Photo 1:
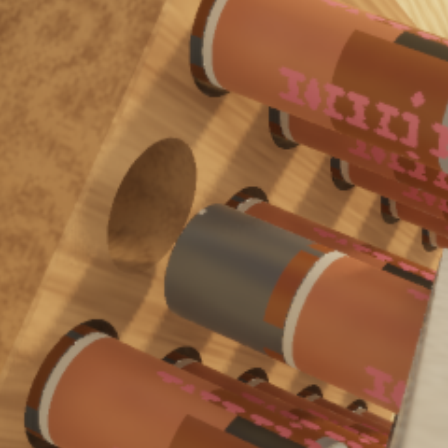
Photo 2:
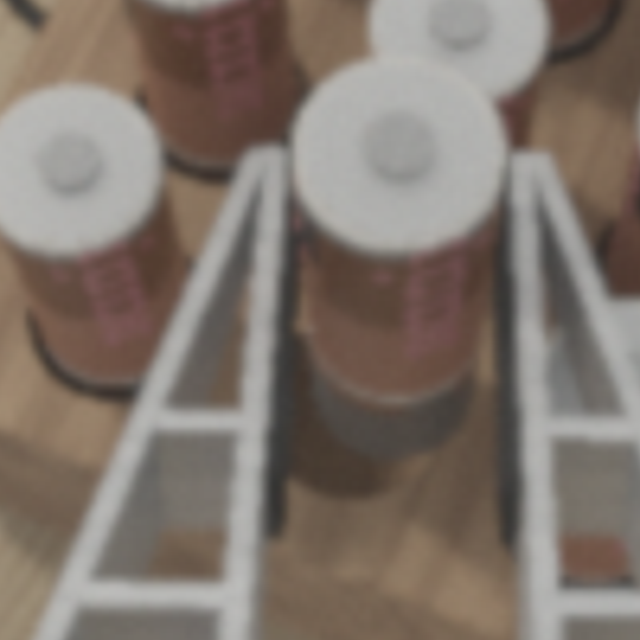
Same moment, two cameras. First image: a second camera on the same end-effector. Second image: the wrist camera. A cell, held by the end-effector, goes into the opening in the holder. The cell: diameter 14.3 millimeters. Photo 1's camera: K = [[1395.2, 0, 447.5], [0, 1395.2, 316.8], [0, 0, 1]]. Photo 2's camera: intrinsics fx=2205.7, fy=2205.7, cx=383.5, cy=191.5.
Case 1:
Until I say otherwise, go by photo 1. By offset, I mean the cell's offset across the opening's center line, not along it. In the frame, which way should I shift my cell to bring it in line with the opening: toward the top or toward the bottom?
top

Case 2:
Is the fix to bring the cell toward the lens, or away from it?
Toward the lens, 1 mm.

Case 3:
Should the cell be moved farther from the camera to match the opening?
No
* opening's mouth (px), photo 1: (153,206)
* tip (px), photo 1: (198,258)
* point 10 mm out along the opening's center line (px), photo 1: (223,235)
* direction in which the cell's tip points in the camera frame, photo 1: [-0.88, -0.37, 0.31]
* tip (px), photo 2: (394,382)
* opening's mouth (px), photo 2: (351,407)
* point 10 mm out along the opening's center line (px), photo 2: (349,373)
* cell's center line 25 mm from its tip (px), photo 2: (396,281)
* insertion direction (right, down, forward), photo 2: [0.00, 0.39, 0.92]
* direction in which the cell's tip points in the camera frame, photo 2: [0.00, 0.39, 0.92]
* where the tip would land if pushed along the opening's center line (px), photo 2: (394,407)
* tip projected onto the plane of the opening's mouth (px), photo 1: (147,237)

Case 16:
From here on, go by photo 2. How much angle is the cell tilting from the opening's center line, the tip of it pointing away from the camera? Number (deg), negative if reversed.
0

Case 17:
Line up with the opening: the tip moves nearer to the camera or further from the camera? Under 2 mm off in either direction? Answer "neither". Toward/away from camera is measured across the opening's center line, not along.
neither
